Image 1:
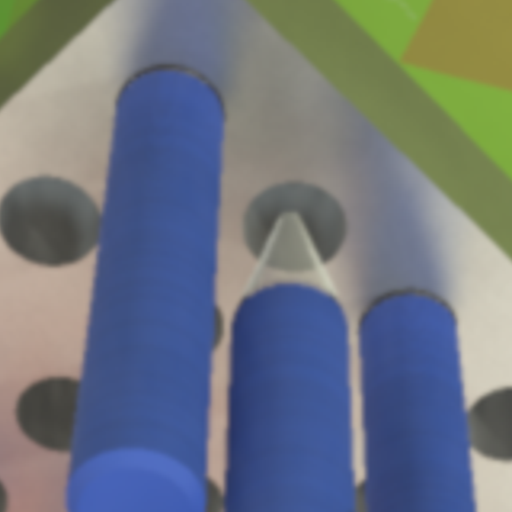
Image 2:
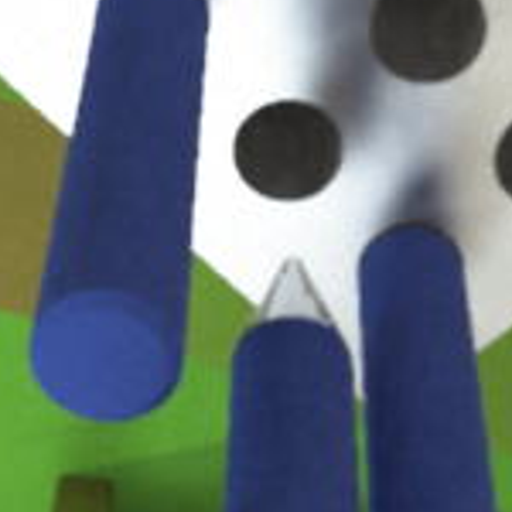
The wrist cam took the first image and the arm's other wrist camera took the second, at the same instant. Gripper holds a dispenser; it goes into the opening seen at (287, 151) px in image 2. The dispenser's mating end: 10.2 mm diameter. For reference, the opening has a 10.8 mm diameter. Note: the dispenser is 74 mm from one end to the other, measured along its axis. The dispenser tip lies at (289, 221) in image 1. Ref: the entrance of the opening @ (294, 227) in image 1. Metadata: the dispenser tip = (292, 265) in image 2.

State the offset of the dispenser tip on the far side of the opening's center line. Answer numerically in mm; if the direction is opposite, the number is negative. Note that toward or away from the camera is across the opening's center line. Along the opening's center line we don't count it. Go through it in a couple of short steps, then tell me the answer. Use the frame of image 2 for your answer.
Image 2: tip at (292, 265), opening at (287, 151)
Image 1: tip at (289, 221), opening at (294, 227)
Let g be the gap along the axis, d the offset away from image 2's camera, and s the offset to the right in image 2
s ≈ 0.5 mm
In image 2 it looks 10.3 mm out along the axis: 0.44 g + 0.9 d = 10.3
In image 1 it looks -0.6 mm out along the axis: 0.55 g - 0.84 d - 0.01 s = -0.6
Solving: g = 9.4 mm, d = 6.9 mm
So: 6.9
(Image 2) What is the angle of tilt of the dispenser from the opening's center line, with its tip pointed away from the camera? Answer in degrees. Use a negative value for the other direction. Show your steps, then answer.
If it were straight, the dispenser would be seen about 30° from end-on
It's seen about 30° from end-on
Its back end leans 30 - 30 = 0°
So: 0
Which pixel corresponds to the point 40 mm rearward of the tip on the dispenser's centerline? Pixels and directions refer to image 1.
(289, 499)
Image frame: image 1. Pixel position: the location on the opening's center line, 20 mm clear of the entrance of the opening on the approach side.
(294, 347)
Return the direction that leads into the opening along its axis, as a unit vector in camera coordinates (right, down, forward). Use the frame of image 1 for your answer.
[0.00, -0.70, 0.72]
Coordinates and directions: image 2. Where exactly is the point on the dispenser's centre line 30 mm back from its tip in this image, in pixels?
(292, 451)
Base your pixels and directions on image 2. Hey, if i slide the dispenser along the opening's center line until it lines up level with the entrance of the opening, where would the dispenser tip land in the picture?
(292, 217)
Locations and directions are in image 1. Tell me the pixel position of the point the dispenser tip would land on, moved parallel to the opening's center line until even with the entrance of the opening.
(289, 168)
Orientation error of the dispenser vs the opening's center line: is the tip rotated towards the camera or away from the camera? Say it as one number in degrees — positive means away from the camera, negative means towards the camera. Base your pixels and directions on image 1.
0
